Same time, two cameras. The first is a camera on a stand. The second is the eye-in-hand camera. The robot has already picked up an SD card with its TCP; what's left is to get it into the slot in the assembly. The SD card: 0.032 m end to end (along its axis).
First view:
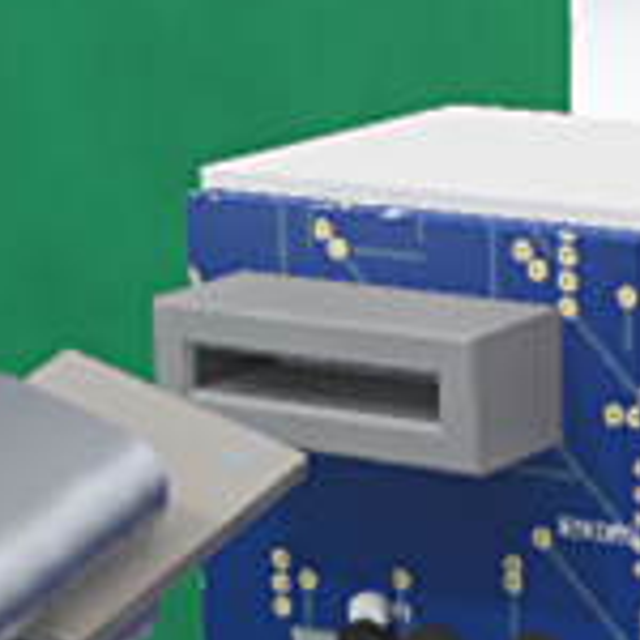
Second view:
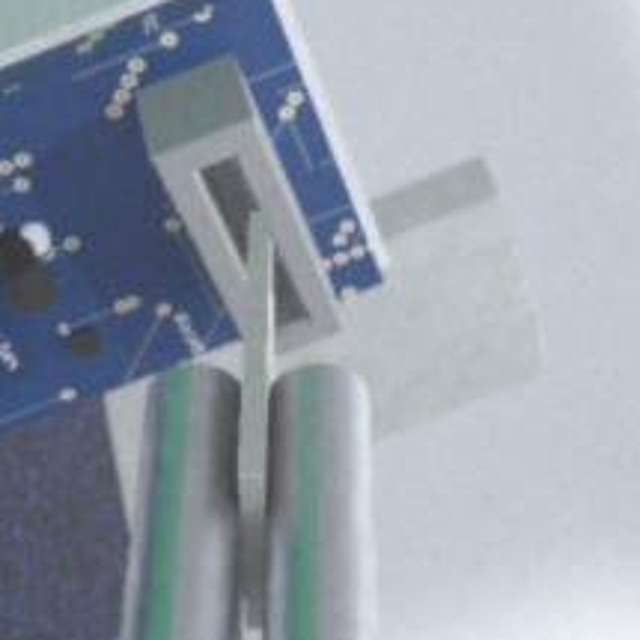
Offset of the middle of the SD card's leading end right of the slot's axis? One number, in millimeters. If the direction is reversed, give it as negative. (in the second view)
0

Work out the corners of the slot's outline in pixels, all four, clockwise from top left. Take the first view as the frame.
(188, 348), (434, 380), (435, 425), (190, 391)

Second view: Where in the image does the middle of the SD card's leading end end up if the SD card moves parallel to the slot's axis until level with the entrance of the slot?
(243, 226)

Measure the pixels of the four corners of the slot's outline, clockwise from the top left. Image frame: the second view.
(198, 173), (232, 160), (306, 321), (275, 333)

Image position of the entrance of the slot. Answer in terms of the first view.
(309, 386)

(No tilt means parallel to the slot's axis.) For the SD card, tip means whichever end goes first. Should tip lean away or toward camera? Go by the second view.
away

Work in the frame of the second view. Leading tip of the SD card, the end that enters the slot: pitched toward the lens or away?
Toward the lens

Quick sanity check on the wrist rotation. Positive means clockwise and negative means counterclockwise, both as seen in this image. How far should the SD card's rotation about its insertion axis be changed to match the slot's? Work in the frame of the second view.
-18°

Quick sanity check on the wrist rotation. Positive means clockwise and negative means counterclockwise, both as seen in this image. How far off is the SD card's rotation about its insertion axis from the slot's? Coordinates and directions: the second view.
18°

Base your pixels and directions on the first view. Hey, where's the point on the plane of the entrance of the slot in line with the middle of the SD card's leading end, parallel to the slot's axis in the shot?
(272, 381)

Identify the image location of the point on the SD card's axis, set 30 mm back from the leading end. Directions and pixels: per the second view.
(254, 538)

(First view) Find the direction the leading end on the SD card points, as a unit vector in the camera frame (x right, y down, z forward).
[0.47, -0.43, 0.77]

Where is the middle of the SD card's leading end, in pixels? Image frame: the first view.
(187, 410)

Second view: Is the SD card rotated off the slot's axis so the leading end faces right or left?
right

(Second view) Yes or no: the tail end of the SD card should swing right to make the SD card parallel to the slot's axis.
yes

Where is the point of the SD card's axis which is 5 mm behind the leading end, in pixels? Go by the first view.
(152, 436)

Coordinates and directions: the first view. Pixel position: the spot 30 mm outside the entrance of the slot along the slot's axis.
(84, 465)

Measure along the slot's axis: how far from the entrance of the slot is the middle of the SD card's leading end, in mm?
12 mm

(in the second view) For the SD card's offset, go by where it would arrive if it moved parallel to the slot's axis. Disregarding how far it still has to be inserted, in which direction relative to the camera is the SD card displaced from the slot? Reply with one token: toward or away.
toward

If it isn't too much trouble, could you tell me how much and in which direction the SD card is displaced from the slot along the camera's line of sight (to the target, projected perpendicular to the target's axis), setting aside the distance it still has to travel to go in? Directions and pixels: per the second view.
4 mm toward the camera

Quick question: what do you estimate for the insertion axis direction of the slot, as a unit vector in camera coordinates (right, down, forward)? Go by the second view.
[-0.21, -0.59, 0.78]

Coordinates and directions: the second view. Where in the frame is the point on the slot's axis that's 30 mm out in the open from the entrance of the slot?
(311, 442)

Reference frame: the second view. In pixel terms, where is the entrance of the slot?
(254, 251)

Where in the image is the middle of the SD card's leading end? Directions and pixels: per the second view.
(263, 295)
